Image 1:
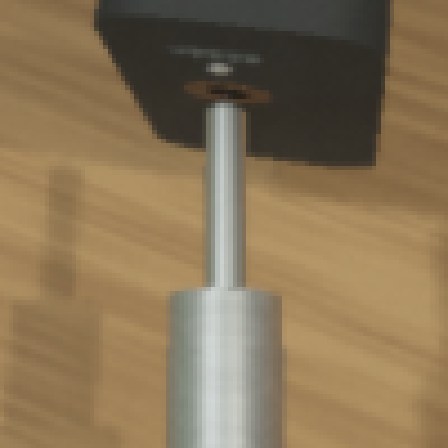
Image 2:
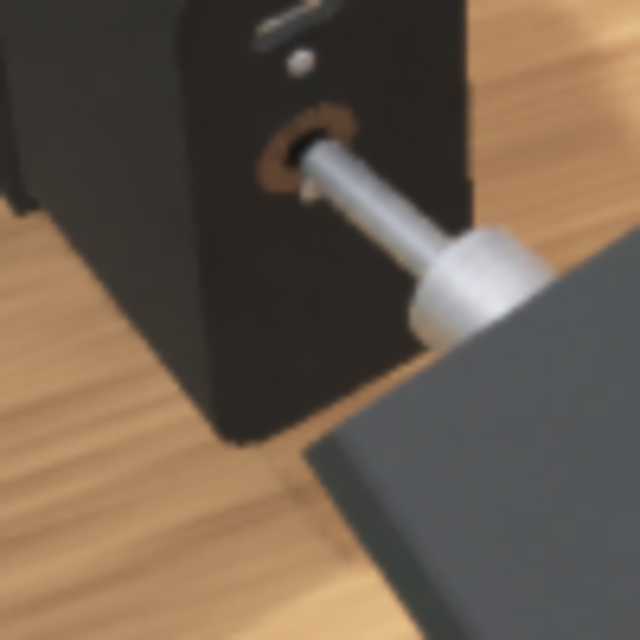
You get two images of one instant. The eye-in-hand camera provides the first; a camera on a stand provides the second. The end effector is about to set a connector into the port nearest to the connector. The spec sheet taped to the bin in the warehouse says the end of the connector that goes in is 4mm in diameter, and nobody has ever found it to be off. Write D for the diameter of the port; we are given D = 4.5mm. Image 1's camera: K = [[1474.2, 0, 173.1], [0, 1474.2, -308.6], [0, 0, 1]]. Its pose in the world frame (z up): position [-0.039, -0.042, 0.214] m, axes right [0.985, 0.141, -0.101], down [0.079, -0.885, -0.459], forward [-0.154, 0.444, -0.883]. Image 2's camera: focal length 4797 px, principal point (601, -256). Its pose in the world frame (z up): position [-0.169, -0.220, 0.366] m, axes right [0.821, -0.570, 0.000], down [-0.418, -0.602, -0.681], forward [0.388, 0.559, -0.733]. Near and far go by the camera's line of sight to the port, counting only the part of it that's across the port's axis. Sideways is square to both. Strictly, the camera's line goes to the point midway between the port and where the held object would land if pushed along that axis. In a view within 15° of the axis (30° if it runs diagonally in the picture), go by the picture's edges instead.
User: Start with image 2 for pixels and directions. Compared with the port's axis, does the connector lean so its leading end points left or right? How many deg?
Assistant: Left, 8°

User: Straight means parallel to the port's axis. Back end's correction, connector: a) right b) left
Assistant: b
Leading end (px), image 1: (225, 105)
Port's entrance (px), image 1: (227, 92)
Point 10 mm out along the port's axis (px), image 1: (214, 195)
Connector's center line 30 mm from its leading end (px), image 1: (224, 439)
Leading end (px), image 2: (315, 156)
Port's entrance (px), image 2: (306, 149)
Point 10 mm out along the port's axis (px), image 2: (374, 231)
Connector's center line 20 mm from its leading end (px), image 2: (479, 298)
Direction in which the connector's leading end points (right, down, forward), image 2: [-0.67, -0.50, 0.55]
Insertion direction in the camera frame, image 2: [-0.57, -0.60, 0.56]
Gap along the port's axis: 1 mm
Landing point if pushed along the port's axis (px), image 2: (306, 144)
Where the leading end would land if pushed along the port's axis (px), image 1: (227, 91)
